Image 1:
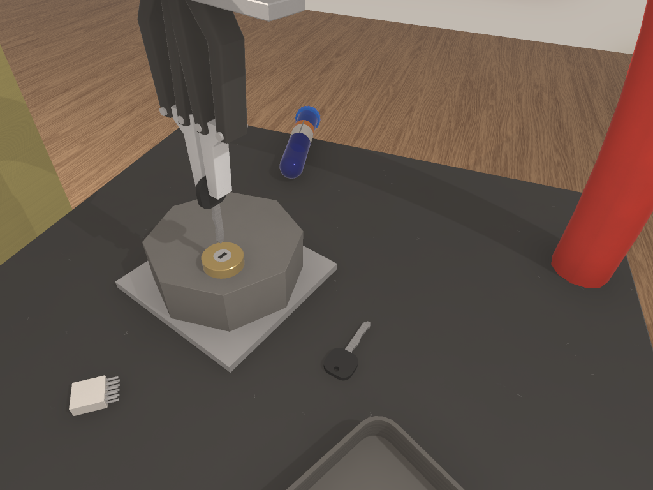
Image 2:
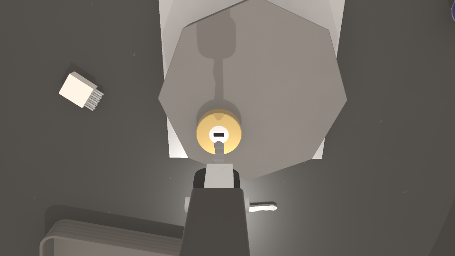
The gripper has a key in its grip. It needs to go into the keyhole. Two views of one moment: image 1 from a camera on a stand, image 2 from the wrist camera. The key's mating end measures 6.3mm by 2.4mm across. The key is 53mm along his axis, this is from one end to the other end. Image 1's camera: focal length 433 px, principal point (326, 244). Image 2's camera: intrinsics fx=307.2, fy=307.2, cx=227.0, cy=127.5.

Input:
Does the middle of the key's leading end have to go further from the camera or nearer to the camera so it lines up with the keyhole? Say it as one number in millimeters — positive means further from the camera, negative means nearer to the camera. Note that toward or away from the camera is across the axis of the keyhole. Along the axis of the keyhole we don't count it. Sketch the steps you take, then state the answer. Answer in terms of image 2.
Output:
Image 2: leading end at (218, 143), keyhole at (218, 134)
Image 1: leading end at (220, 242), keyhole at (222, 255)
Let g be the gap along the axis, d the offset away from image 2's camera, and s the offset to the right in image 2
s ≈ 0.1 mm
In image 2 it looks 4.9 mm out along the axis: 0.41 g + 0.91 d = 4.9
In image 1 it looks 9.2 mm out along the axis: 0.74 g - 0.55 d + 0.39 s = 9.2
Solving: g = 12.3 mm, d = -0.1 mm
Answer: 0.1
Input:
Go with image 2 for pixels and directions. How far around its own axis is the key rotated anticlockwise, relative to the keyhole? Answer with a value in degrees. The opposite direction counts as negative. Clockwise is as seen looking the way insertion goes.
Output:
0
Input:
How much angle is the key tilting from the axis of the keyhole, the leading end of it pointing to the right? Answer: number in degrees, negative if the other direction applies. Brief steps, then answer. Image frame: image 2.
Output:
Leading end at (218, 143)
20 mm back along its center line: (217, 159)
If it were straight, that would be at (217, 159)
The difference has a component of 0.1 px to the right
At about 1.89 px/mm, that's 0.1 / 1.89 = 0.1 mm
Its back end leans asin(0.1 / 20) = 0° that way
Answer: 0
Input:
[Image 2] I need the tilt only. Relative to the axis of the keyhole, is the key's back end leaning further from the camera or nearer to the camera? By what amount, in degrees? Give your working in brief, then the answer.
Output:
If it were straight, the key would be seen about 25° from end-on
It's seen about 26° from end-on
Its back end leans 26 - 25 = 1° further from the camera, so its leading end points nearer to the camera
Answer: Further, 1°
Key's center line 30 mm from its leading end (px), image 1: (214, 206)
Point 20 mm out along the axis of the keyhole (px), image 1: (218, 233)
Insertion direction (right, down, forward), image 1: [-0.04, 0.74, 0.67]
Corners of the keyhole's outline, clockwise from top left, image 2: (213, 132), (224, 132), (224, 136), (213, 136)
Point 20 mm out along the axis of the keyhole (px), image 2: (218, 149)
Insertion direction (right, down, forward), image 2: [0.00, -0.38, 0.92]
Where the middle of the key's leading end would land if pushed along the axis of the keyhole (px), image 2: (219, 134)
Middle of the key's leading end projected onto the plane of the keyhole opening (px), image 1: (222, 255)
